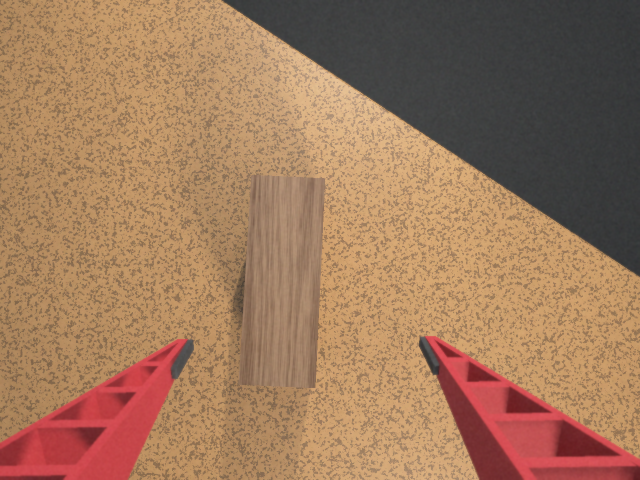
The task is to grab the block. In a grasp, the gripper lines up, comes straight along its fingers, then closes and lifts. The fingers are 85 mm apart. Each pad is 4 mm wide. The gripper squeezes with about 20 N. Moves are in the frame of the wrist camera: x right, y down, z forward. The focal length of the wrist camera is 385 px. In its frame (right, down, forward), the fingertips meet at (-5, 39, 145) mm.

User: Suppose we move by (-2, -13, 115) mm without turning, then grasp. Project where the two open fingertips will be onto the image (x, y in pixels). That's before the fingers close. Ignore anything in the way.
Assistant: (247, 278) and (372, 276)

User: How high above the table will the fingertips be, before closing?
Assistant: 30 mm

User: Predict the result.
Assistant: It's held firmly, and lifts cleanly.

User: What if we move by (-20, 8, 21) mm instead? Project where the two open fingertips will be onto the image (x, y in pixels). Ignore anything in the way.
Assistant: (165, 349) and (361, 346)

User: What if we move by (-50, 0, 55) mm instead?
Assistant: (133, 315) and (296, 313)

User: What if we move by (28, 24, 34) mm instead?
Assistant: (279, 375) and (460, 373)

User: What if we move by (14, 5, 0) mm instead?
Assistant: (231, 357) and (455, 354)

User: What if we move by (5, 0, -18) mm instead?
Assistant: (190, 358) and (446, 355)

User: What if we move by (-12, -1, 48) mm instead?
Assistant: (200, 315) and (369, 313)

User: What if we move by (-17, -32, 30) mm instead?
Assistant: (177, 255) and (364, 253)

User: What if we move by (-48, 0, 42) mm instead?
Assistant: (122, 320) and (297, 318)
